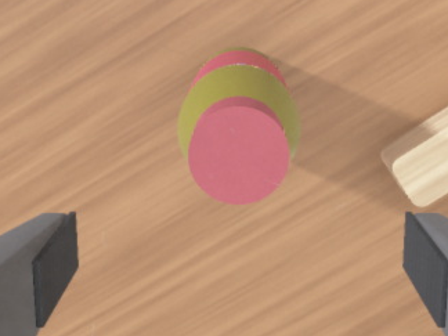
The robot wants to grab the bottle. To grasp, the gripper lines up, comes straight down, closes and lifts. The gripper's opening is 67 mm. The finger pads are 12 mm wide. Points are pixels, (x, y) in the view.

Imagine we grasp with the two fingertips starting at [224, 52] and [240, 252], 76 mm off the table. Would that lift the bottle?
Yes
